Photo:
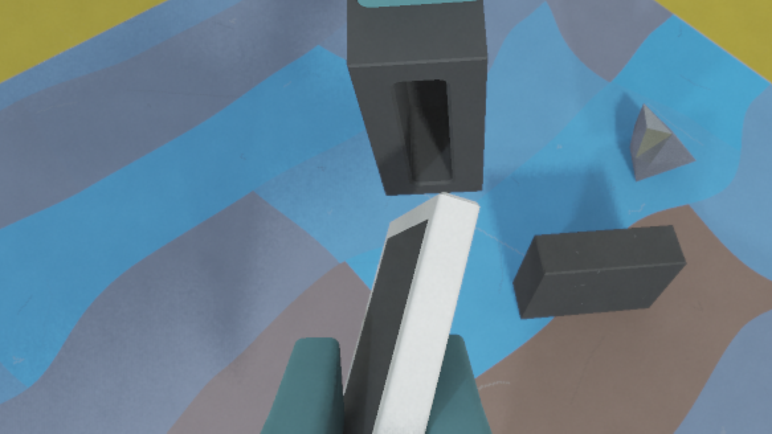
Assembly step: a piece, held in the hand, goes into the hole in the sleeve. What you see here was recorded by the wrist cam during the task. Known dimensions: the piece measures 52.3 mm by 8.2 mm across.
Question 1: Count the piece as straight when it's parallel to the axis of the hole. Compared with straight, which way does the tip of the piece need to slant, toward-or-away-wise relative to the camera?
Away from the camera
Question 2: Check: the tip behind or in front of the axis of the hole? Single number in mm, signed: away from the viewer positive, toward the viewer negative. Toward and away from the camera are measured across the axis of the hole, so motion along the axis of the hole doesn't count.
9.0
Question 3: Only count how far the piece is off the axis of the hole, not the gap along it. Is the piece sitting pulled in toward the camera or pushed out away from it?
Pushed out away from the camera, 9.0 mm.
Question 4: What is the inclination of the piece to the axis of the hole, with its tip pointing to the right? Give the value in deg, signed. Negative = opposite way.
17
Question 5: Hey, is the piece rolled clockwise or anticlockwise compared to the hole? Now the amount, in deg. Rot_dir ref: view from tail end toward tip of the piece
clockwise, 17°
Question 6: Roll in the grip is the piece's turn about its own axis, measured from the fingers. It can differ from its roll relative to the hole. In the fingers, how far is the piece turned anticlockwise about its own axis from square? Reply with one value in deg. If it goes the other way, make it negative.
-13
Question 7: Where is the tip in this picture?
(429, 212)
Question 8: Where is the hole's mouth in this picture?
(427, 140)
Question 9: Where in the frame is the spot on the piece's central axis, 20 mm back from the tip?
(405, 305)
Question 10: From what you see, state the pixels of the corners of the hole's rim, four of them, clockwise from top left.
(392, 83), (446, 80), (452, 183), (412, 185)
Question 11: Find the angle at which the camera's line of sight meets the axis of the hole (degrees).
67°
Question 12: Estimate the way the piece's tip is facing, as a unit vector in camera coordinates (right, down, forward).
[0.26, -0.92, 0.30]
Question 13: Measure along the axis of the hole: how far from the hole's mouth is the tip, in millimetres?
13.2 mm
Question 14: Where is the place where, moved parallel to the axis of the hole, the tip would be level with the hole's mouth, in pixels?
(427, 156)
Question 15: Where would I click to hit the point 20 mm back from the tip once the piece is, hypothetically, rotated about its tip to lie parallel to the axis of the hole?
(433, 306)
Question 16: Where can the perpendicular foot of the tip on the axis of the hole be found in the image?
(429, 199)
